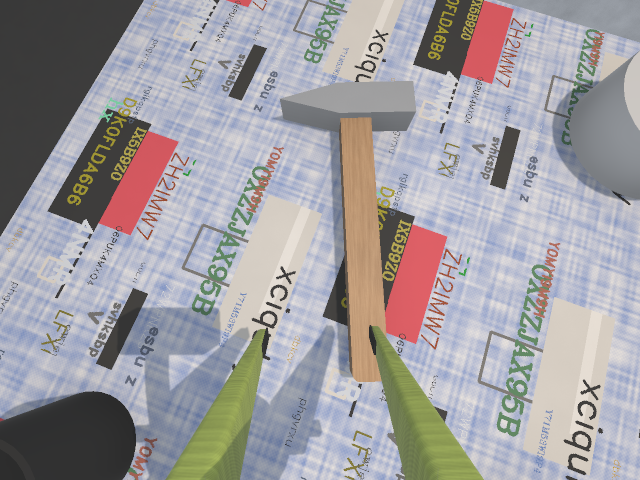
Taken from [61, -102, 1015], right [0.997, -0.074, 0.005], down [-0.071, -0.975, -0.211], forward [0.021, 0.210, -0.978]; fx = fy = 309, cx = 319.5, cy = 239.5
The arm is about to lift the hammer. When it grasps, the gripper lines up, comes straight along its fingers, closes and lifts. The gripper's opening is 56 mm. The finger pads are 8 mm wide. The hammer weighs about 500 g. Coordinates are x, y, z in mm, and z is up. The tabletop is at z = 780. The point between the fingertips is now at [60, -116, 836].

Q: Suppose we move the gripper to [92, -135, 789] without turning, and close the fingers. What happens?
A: It swings in the fingers, since they grip too far from its center of mass.

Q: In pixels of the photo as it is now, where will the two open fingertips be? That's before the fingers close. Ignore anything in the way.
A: [325, 352] and [405, 349]

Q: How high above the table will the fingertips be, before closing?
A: 9 mm
